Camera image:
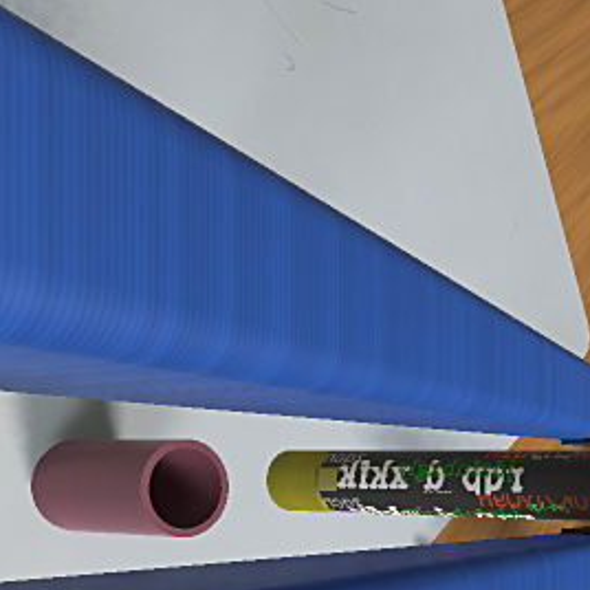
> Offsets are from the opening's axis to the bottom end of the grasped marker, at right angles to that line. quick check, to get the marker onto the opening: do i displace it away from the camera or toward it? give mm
away from the camera, 3 mm

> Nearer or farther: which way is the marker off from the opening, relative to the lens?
Nearer

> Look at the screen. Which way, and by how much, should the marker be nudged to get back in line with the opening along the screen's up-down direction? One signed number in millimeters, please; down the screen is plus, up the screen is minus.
+2 mm
